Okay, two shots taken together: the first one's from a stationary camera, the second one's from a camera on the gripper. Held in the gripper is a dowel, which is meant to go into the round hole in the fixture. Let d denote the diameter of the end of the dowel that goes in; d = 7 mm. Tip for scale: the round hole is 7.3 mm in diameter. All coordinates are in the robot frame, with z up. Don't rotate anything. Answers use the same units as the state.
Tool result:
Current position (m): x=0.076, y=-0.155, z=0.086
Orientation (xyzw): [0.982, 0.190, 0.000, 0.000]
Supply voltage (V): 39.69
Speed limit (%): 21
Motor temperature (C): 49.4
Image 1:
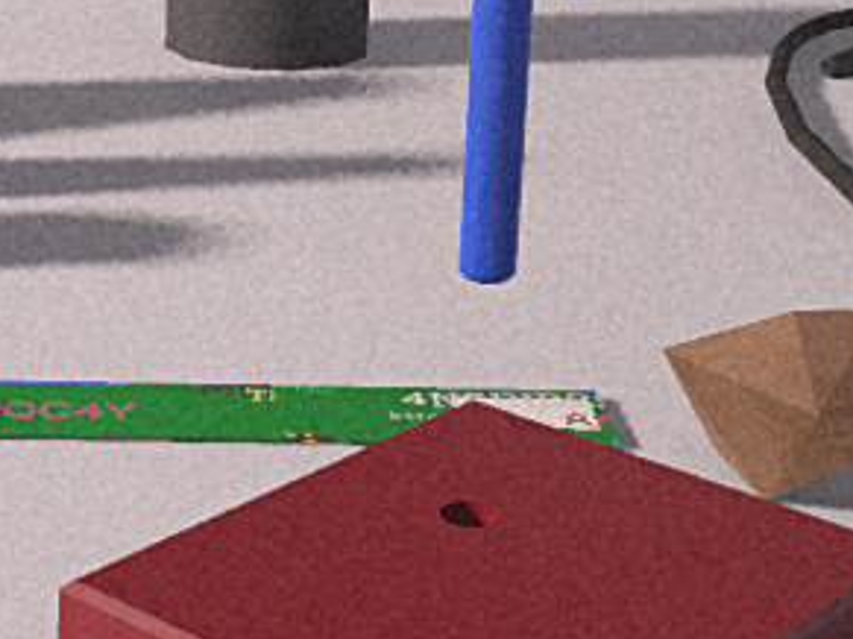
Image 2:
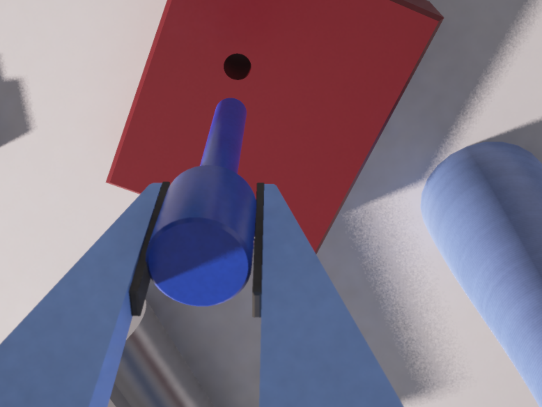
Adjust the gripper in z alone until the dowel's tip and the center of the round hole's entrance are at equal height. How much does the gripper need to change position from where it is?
x=0.000, y=0.000, z=-0.031
